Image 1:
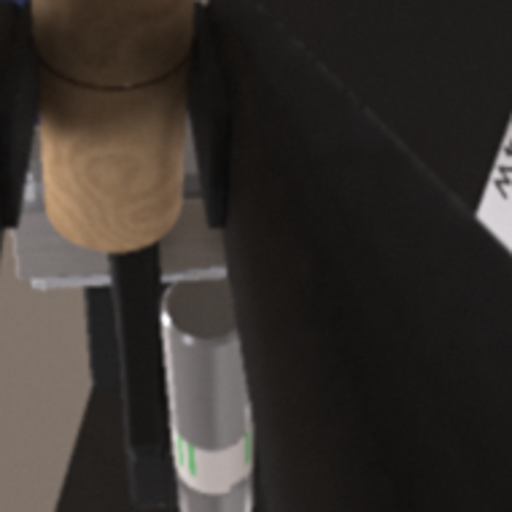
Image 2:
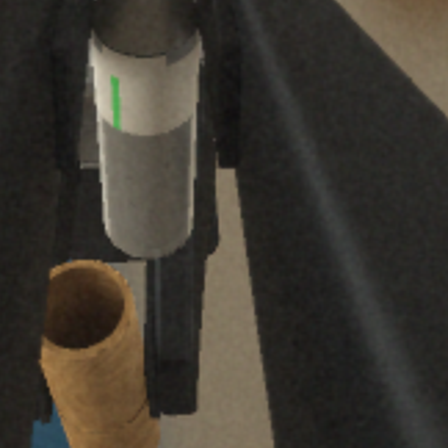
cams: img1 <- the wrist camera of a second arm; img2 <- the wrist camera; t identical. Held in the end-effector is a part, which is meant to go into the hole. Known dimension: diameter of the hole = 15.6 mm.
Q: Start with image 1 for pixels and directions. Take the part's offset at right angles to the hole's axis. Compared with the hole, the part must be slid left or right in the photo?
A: Left
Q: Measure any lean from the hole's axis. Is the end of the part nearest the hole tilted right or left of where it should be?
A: left
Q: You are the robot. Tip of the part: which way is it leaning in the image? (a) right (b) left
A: b
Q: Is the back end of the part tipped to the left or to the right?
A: right
